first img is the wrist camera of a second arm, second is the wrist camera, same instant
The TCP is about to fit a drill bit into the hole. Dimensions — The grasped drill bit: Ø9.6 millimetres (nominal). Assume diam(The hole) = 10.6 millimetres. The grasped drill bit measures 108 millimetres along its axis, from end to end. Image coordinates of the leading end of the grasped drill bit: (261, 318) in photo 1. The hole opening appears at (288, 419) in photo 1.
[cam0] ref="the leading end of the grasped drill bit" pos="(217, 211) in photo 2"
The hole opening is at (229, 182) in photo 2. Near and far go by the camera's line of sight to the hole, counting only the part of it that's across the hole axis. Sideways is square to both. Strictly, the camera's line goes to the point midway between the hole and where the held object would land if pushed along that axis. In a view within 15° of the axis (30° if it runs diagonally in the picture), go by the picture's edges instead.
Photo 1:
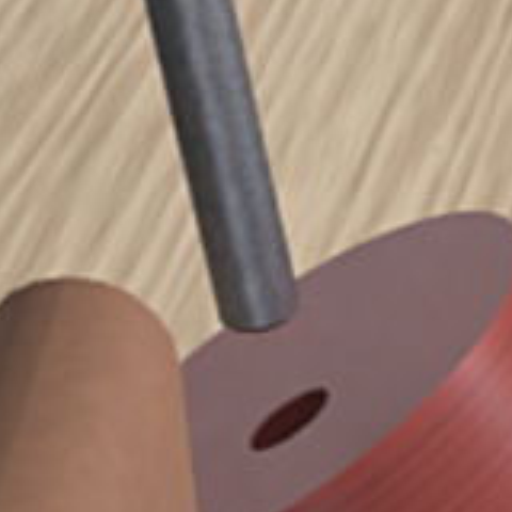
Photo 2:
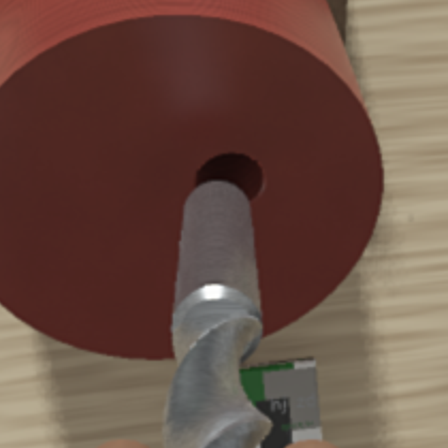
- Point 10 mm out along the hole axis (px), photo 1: (239, 353)
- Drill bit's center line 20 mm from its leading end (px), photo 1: (225, 159)
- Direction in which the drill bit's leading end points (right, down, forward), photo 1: [0.14, 0.88, 0.45]
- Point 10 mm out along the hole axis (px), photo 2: (236, 221)
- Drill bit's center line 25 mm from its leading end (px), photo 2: (217, 264)
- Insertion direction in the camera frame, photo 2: [-0.10, -0.77, 0.63]
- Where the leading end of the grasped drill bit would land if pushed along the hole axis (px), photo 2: (209, 165)
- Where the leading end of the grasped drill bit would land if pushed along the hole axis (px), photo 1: (318, 394)
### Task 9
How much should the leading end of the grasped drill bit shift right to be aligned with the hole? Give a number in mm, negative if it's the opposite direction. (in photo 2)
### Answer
+3
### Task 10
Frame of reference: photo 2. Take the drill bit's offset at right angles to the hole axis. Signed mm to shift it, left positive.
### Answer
-3 mm
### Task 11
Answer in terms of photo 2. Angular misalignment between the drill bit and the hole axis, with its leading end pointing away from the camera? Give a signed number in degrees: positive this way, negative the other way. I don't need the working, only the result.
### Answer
+23
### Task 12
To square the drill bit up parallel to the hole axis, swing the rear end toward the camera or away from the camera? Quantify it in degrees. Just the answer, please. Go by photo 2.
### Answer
23° away
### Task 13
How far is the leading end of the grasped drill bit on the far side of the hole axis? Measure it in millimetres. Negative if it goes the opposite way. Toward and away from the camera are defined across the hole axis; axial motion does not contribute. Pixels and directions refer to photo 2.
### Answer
-4
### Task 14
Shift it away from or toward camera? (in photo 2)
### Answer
Away
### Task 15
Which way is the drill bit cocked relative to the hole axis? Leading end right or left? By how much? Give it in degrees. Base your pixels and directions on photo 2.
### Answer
2° right
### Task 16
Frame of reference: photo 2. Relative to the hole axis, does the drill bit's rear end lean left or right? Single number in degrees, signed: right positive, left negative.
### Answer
-2
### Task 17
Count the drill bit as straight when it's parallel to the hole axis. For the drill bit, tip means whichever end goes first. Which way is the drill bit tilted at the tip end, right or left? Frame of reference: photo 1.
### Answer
Left
